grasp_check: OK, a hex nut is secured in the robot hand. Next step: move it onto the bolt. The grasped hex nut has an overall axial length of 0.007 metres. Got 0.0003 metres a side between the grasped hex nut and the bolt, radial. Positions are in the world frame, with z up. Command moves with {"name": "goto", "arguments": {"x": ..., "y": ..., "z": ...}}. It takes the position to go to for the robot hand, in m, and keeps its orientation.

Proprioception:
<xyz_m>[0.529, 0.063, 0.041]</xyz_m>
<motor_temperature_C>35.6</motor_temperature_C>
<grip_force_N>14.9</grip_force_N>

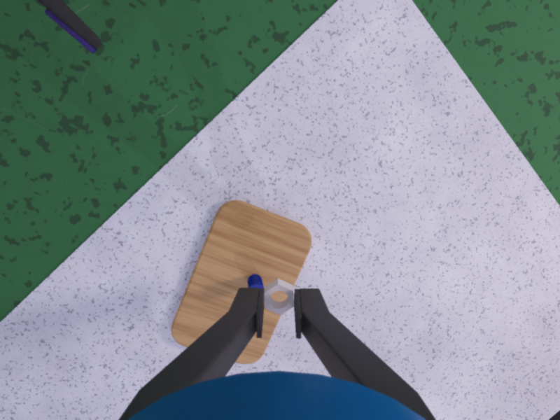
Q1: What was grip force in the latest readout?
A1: 14.9 N
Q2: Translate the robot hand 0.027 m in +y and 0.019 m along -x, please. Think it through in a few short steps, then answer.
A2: Now at [0.529, 0.063, 0.041]
Move by [-0.019, 0.027, 0.000]
x: 0.529 - 0.019 = 0.510
y: 0.063 + 0.027 = 0.090
z: 0.041 + 0.000 = 0.041
=> {"name": "goto", "arguments": {"x": 0.510, "y": 0.090, "z": 0.041}}
